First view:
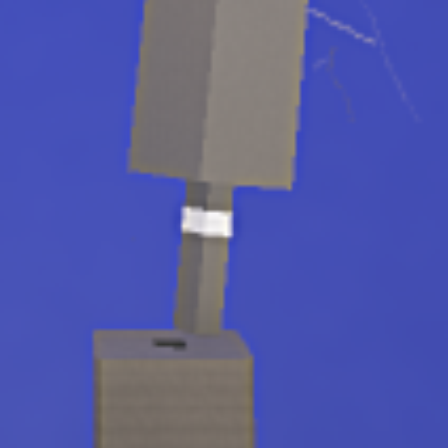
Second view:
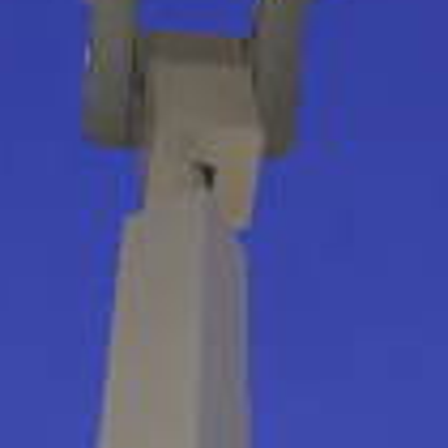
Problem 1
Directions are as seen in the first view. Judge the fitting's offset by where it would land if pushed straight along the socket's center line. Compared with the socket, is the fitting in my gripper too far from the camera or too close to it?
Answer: It's too close to the camera.
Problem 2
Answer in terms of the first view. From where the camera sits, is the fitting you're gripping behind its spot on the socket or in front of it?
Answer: In front
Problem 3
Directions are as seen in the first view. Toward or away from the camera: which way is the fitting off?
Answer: Toward the camera
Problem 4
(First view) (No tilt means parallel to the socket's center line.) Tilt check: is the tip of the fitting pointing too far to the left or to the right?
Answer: left
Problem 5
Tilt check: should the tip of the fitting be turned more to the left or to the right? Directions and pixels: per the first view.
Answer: right
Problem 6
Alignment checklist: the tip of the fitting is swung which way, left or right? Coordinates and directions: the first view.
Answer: left
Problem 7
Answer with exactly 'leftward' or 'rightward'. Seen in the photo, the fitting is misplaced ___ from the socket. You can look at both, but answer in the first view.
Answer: rightward
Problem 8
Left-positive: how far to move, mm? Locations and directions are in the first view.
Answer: 2.3 mm
